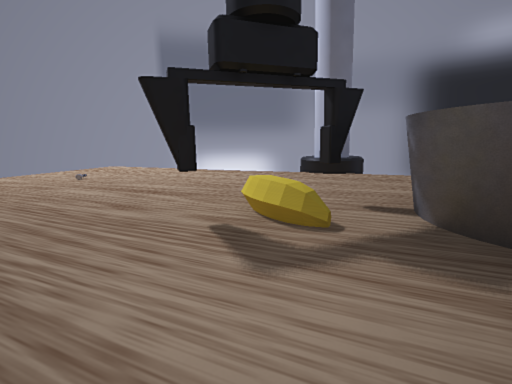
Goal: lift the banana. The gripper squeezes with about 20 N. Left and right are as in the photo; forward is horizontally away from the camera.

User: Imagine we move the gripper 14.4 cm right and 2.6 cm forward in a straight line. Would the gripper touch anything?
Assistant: Yes.
